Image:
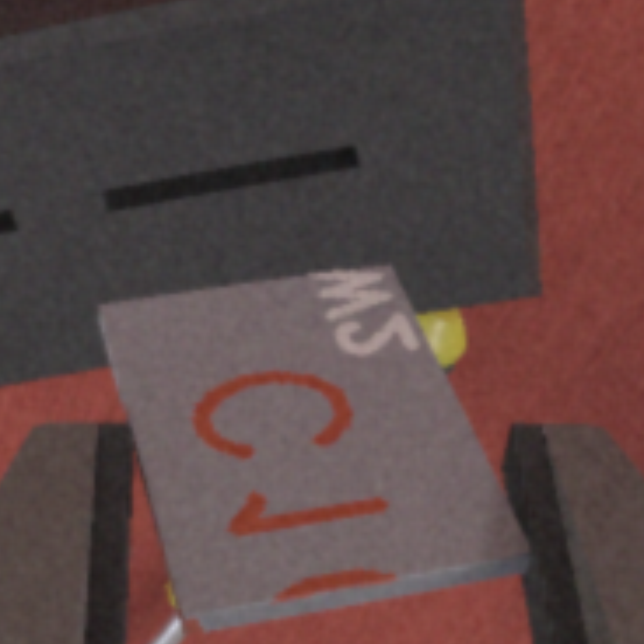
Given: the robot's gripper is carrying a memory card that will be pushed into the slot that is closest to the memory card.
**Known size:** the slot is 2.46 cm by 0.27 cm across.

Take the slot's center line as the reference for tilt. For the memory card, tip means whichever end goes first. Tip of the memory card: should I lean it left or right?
Right.
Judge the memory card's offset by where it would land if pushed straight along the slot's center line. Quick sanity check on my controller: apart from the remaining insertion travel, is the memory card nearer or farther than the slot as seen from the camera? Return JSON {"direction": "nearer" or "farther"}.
{"direction": "nearer"}
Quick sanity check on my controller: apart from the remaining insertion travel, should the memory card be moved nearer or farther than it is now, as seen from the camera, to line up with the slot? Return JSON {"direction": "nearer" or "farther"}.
{"direction": "farther"}
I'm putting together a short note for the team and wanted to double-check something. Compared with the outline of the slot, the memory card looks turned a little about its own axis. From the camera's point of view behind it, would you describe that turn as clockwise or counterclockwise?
Clockwise
